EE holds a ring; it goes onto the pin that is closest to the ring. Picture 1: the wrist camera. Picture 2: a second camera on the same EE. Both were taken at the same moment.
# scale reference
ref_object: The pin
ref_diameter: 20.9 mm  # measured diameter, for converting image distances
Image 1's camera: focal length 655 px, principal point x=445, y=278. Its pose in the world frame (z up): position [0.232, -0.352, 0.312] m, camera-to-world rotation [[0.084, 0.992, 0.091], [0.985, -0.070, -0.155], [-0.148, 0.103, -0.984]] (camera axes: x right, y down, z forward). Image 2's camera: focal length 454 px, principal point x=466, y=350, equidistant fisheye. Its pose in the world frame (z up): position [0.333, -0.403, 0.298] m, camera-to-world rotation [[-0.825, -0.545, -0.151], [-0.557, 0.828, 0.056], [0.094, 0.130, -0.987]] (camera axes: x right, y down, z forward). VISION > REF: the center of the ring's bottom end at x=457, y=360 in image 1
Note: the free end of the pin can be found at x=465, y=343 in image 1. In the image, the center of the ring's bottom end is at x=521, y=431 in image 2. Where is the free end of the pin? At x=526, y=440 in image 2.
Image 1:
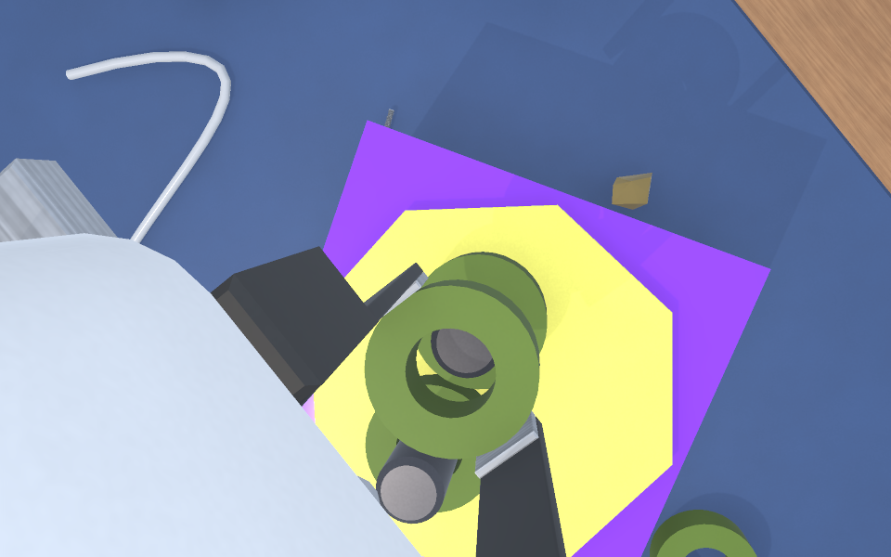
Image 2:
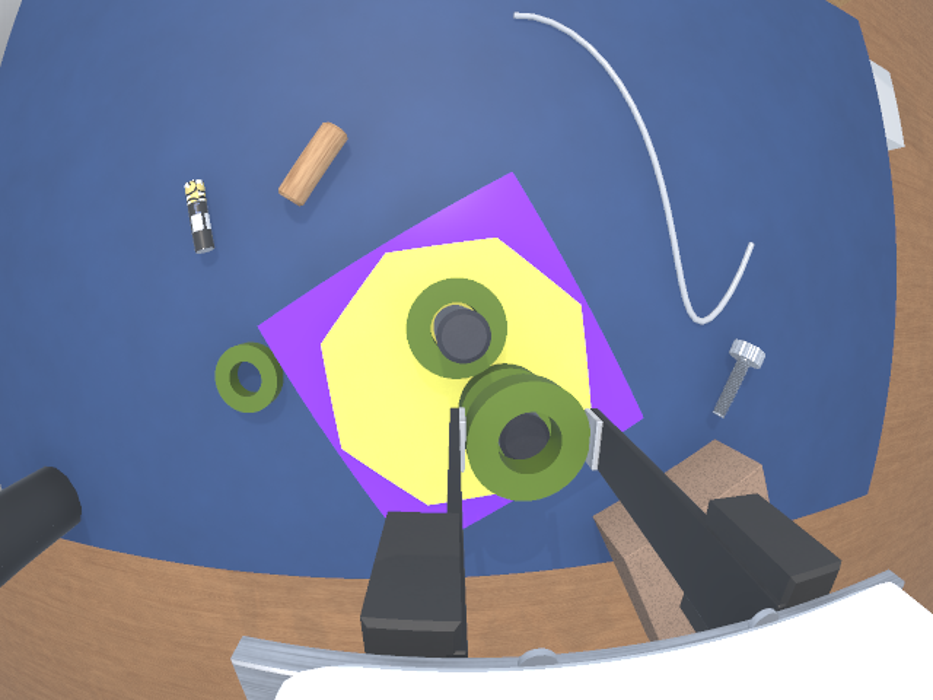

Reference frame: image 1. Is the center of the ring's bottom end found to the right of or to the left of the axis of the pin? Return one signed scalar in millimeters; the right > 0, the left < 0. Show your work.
Leading end at x=457, y=360, pin at x=465, y=343
Gap along the axis ≈ 1.3 mm
Pushed straight on, it lands at x=458, y=359
Its miss has a component of 7.5 px to the left
Scale that way ≈ 3.49 px/mm
Offset = 7.5 / 3.49 = 2.1 mm
So: -2.1
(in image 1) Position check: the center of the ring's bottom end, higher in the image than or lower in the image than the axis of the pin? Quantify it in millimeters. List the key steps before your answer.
Leading end at x=457, y=360, pin at x=465, y=343
Gap along the axis ≈ 1.3 mm
Pushed straight on, it lands at x=458, y=359
Its miss has a component of 15.7 px toward the bottom of the picture
Scale that way ≈ 3.46 px/mm
Offset = 15.7 / 3.46 = 4.5 mm
So: Lower, 4.5 mm
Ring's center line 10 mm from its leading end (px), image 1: x=452, y=368
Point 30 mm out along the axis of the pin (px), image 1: x=451, y=369
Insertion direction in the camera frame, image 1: [0.15, -0.10, 0.98]
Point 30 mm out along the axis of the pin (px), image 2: x=545, y=469
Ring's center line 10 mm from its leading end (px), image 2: x=527, y=439
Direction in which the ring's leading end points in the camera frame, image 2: [-0.09, -0.13, 0.99]
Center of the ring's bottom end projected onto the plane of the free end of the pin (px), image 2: x=521, y=430
